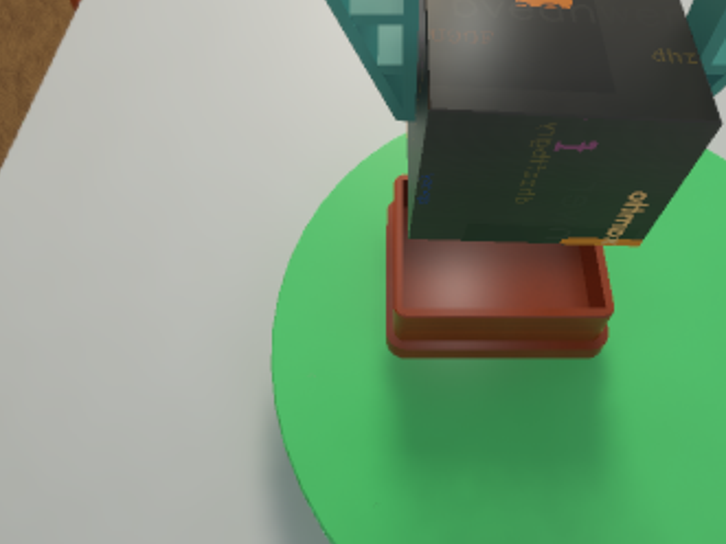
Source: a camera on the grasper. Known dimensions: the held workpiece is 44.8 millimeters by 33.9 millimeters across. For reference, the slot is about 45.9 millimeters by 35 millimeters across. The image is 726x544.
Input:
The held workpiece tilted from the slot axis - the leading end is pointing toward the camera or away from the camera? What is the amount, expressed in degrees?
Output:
toward, 1 deg
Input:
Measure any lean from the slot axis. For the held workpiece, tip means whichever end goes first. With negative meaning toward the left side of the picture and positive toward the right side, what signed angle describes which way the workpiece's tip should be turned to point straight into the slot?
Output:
+4°
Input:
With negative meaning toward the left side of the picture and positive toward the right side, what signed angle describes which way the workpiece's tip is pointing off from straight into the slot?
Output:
-4°
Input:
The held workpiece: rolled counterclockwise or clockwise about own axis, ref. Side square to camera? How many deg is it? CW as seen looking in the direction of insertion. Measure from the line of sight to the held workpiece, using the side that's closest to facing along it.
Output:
counterclockwise, 21 deg
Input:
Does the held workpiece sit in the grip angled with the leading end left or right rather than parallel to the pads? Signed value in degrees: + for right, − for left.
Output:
-4
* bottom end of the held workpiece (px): [515, 171]
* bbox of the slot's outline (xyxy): [402, 179, 606, 308]
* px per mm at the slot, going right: 4.2
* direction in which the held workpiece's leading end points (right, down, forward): [-0.07, 0.59, 0.80]
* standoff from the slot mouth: 29 mm
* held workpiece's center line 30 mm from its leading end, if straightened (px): [538, 72]
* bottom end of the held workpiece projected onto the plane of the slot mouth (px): [499, 241]
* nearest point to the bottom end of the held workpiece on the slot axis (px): [514, 170]
